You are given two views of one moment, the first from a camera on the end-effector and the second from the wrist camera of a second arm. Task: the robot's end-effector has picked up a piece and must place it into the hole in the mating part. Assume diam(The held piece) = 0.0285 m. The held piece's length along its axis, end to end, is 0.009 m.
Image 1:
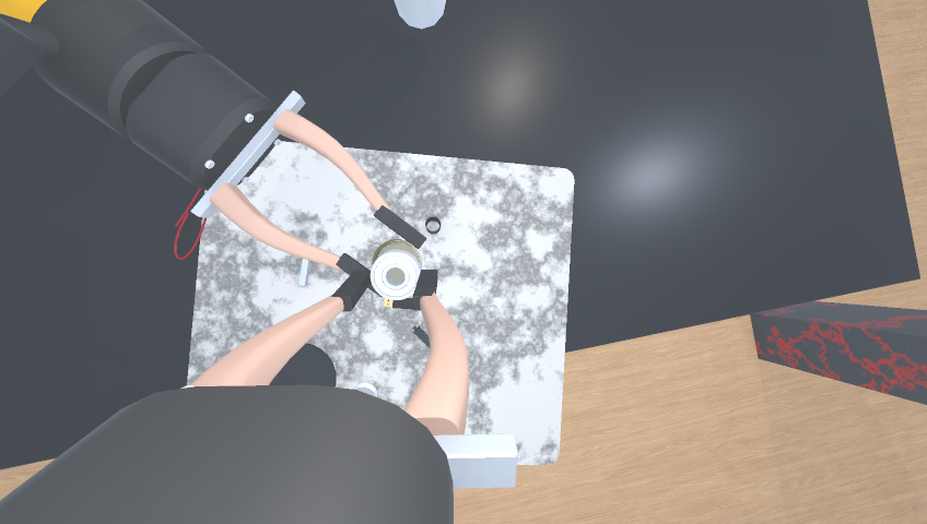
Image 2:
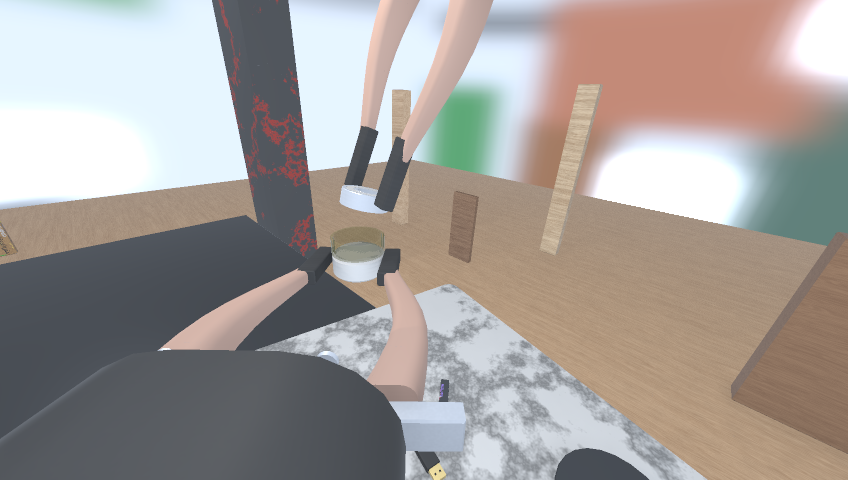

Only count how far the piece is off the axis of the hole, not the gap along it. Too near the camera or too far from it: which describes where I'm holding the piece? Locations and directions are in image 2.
Too far from it.

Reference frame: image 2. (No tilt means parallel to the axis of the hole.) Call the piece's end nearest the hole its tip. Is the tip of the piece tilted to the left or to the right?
The tip is tilted to the left.

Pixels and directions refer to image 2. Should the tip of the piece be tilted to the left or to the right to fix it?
The tip should be tilted to the right.

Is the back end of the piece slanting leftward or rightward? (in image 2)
It slants rightward.

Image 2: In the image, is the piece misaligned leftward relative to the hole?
No

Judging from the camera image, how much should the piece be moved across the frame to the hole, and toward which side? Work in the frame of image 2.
4.6 mm toward the left

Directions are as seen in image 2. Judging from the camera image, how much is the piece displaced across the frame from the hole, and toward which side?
4.6 mm toward the right

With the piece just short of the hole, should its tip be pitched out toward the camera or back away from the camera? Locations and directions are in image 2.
Back away from the camera

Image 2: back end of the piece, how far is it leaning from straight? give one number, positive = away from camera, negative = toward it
+4°
